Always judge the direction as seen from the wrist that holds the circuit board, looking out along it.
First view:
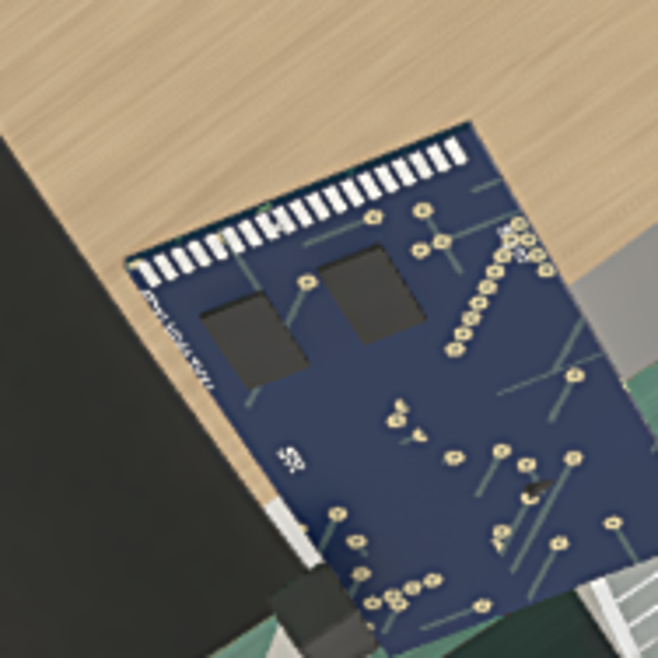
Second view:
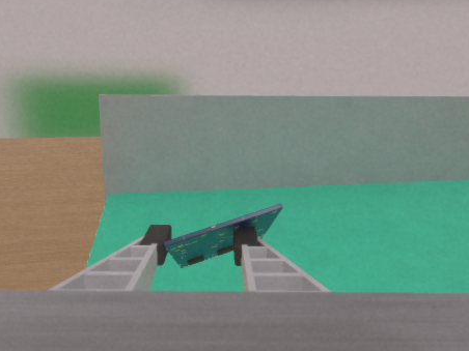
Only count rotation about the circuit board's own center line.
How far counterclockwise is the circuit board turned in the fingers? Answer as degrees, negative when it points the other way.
19
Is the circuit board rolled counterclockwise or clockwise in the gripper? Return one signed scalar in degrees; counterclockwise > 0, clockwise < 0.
19
